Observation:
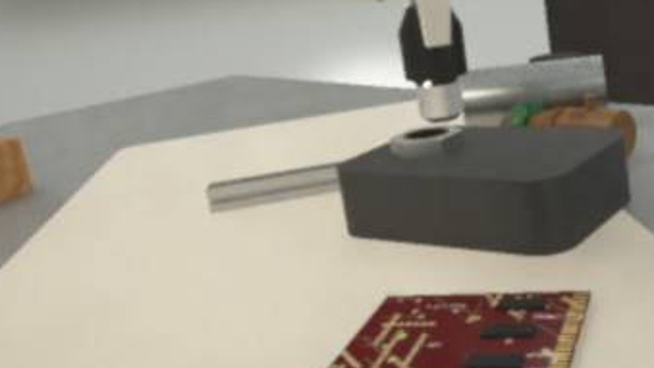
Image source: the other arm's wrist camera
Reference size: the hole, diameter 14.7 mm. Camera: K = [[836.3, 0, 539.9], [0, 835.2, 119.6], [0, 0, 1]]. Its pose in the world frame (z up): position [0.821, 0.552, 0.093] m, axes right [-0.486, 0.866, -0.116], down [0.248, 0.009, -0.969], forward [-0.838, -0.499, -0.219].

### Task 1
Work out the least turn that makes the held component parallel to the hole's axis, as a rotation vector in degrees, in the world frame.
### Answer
[2, -2, 0]
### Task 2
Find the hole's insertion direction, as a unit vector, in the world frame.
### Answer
[0.00, 0.00, -1.00]
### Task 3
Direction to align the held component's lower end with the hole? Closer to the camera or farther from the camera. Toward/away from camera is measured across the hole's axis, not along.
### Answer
Farther
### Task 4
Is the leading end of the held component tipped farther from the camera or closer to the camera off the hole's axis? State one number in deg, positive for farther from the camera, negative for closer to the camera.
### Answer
+3
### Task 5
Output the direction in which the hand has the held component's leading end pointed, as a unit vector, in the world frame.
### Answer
[-0.03, -0.03, -1.00]
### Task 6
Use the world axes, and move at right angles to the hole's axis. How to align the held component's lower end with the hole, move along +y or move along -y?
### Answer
-y
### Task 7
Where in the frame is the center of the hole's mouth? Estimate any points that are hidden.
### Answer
[426, 133]
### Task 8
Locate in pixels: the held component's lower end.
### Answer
[442, 118]
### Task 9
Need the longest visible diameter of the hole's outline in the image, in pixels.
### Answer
42
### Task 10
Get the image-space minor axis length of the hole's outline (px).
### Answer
9
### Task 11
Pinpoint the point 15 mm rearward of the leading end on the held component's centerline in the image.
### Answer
[436, 71]
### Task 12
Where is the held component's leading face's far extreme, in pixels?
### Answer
[442, 114]
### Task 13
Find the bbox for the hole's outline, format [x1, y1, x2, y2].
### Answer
[405, 128, 447, 139]
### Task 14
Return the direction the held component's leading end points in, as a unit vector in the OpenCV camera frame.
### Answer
[0.10, 0.96, 0.26]
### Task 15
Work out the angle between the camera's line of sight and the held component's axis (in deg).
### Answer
76
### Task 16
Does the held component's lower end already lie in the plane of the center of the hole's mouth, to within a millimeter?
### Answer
No
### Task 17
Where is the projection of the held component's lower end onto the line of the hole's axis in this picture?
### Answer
[421, 103]
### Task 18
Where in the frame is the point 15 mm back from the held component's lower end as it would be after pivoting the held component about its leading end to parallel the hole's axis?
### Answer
[435, 71]
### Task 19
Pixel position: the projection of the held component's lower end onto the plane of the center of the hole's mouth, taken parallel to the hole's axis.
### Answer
[447, 151]
